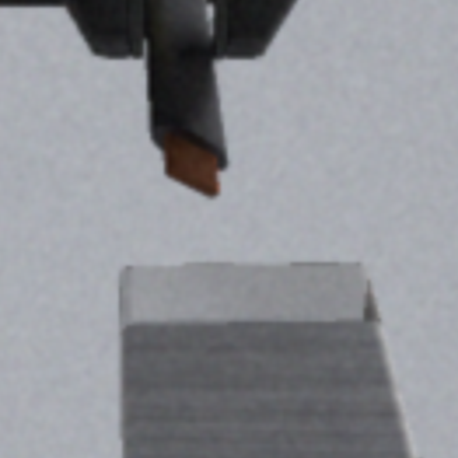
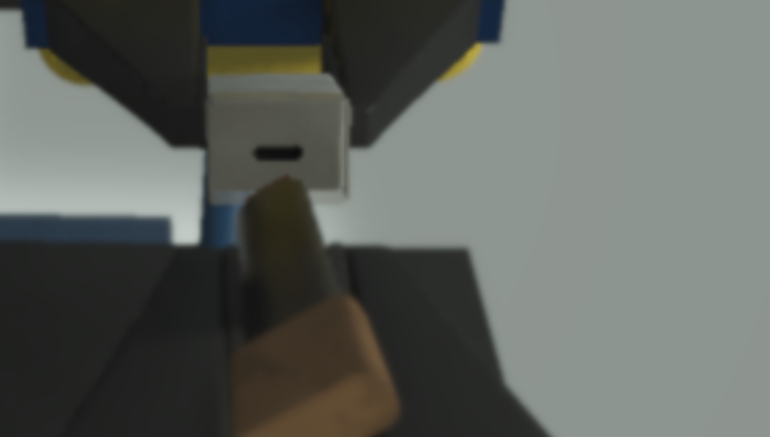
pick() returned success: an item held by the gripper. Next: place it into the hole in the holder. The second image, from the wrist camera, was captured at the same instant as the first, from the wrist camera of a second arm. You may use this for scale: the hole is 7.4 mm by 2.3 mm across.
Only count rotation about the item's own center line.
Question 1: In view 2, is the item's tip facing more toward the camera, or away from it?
Away
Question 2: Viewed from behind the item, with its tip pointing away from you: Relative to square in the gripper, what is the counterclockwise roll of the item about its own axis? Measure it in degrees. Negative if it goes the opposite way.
31
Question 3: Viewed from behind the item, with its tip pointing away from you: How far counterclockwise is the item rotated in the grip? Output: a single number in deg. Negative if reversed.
31
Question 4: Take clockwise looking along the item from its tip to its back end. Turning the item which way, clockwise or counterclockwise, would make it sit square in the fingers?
Counterclockwise
